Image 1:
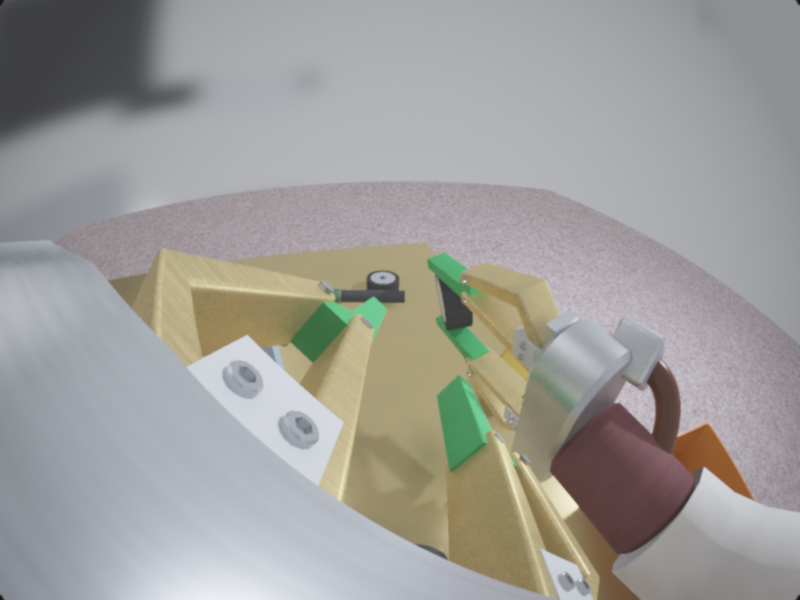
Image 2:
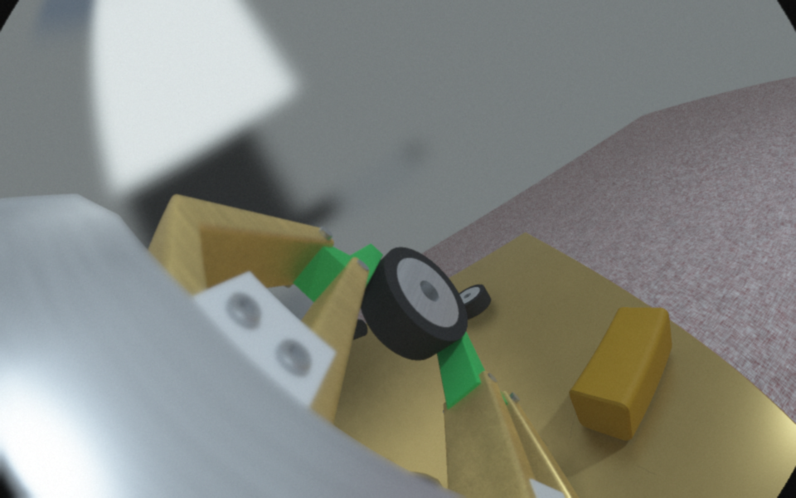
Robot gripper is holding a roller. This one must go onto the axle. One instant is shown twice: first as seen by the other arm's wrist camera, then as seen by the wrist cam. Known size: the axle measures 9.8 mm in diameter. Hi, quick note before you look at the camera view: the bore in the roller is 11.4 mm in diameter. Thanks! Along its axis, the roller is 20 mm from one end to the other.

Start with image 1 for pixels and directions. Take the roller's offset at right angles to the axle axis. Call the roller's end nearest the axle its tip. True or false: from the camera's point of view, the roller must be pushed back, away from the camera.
True
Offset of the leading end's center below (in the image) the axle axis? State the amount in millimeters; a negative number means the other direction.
1.8
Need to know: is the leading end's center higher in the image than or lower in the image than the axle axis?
lower
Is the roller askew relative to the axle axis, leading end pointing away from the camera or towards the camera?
away
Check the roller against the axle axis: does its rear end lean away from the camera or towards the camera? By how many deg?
7.4° towards
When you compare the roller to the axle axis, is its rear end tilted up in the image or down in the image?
up
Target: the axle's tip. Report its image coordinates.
[404, 296]
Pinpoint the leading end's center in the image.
[440, 299]
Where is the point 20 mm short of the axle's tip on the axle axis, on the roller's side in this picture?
[429, 297]
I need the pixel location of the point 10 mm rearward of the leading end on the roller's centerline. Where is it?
[453, 297]
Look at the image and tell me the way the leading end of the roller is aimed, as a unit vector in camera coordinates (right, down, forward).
[-0.98, 0.18, 0.06]
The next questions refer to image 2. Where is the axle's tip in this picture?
[361, 327]
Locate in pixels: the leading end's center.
[401, 313]
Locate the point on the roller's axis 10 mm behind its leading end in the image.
[415, 302]
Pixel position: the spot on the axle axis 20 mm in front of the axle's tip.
[389, 315]
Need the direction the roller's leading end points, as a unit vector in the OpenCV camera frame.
[-0.62, 0.63, 0.46]
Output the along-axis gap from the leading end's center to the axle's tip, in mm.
28.4
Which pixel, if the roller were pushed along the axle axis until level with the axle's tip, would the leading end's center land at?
[359, 330]
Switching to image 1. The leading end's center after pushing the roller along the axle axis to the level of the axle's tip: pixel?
[404, 299]
